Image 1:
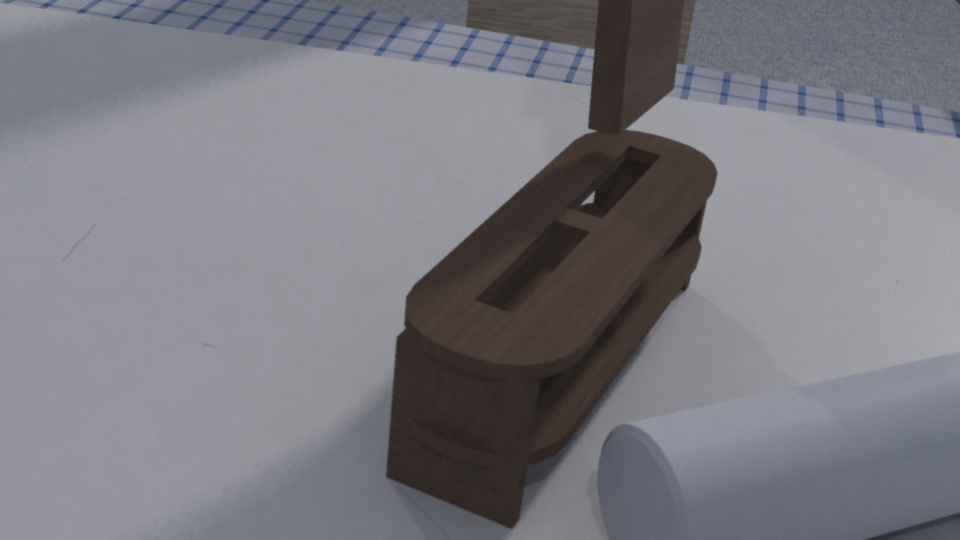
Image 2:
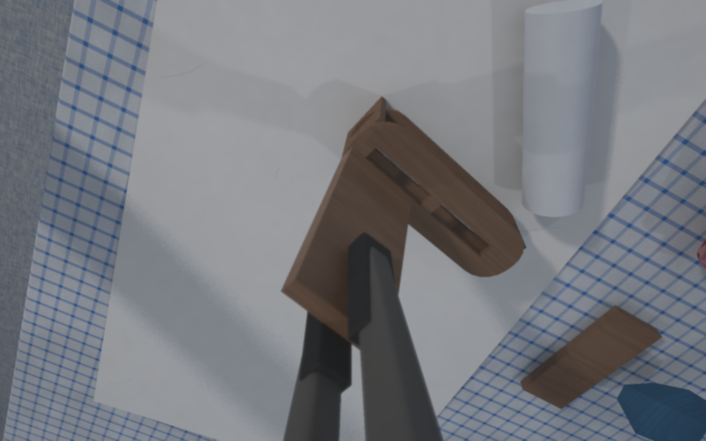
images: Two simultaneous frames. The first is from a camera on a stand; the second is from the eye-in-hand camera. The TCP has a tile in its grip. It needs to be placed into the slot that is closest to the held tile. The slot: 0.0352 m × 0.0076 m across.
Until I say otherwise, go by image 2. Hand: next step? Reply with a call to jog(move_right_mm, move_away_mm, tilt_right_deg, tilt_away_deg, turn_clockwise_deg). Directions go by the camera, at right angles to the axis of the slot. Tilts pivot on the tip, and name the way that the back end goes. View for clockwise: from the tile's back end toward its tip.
jog(9.5, 5.4, 6, -2, 0)
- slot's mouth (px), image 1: (616, 180)
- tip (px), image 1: (632, 108)
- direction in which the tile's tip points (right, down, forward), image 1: [-0.04, 0.90, 0.44]
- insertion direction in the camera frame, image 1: [-0.10, 0.85, 0.52]
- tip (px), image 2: (377, 177)
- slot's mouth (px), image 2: (399, 177)
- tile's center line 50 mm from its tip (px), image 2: (357, 246)
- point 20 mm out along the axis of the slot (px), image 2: (399, 198)
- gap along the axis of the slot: 12.0 mm
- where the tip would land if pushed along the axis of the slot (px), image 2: (378, 166)
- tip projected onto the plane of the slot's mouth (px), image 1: (624, 158)
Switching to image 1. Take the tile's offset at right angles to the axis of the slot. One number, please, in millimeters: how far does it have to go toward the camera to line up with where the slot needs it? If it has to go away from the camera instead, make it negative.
+10.9 mm
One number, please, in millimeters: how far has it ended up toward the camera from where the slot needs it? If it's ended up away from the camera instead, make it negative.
-10.9 mm
